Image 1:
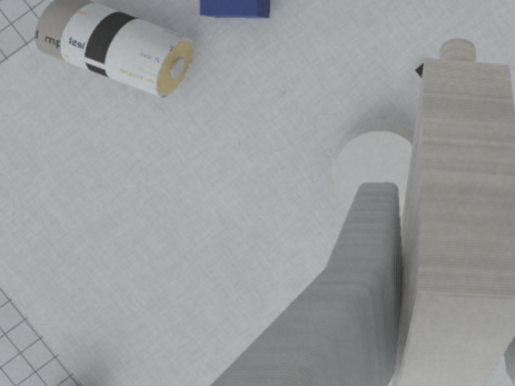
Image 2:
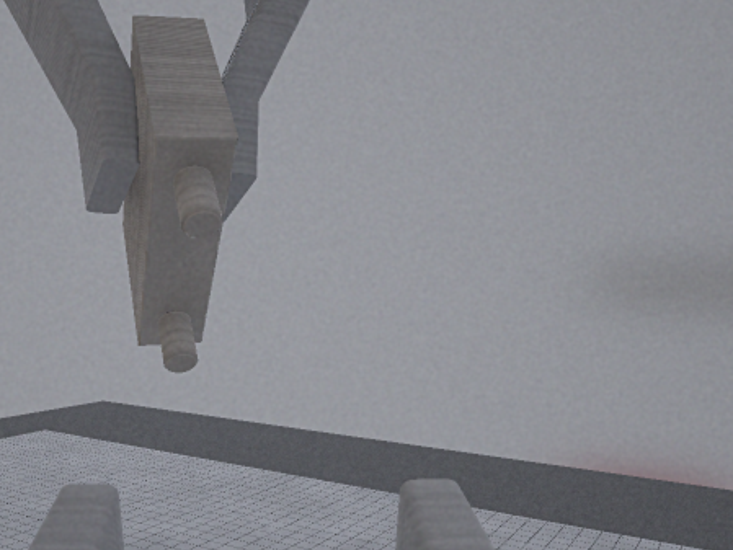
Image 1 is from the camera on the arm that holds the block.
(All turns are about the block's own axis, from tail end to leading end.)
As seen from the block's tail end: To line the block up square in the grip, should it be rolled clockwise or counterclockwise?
counterclockwise

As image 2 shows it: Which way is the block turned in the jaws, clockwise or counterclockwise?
counterclockwise

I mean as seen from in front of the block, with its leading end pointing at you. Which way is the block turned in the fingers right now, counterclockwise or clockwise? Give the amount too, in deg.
counterclockwise, 8 degrees

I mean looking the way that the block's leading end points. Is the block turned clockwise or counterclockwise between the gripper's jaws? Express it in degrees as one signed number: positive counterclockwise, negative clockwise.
-8

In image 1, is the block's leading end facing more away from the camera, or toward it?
away
